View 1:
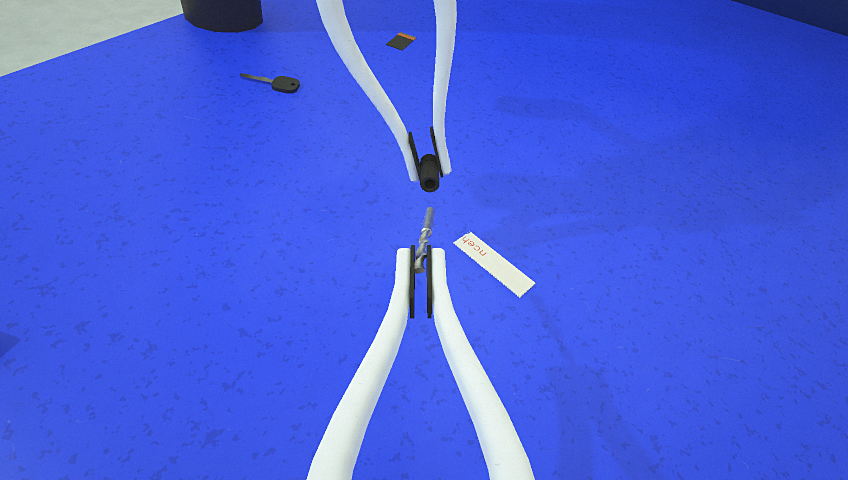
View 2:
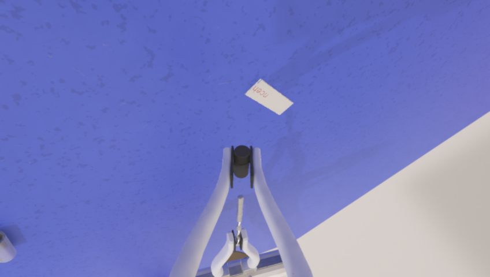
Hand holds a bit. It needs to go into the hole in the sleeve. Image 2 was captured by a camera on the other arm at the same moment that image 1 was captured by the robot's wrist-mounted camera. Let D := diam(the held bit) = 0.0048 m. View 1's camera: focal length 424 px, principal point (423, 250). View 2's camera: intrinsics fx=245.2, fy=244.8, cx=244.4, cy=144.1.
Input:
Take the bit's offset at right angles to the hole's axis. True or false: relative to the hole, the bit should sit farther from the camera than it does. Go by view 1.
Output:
True
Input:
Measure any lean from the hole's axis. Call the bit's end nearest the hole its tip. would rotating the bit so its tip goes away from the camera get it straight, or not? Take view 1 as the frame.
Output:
no
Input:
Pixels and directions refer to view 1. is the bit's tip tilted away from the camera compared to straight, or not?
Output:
yes
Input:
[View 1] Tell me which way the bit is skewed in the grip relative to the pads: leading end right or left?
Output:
right
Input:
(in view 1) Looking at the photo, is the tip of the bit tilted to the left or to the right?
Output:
To the right.
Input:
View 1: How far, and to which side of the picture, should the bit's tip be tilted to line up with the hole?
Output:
5° to the left
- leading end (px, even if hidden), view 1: (430, 211)
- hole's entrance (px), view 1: (429, 184)
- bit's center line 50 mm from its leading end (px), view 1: (421, 257)
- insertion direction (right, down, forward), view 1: [-0.01, -0.68, 0.73]
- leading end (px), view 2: (240, 196)
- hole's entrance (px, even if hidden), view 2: (241, 172)
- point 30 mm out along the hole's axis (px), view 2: (239, 193)
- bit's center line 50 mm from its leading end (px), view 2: (237, 237)
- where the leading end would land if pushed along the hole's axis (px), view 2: (242, 176)
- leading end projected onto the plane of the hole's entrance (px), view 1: (429, 178)
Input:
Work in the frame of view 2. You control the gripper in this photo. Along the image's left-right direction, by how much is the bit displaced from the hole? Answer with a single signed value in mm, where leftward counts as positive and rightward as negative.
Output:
-1 mm
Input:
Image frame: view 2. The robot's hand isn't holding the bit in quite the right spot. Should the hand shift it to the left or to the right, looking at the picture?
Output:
It should shift it to the left.
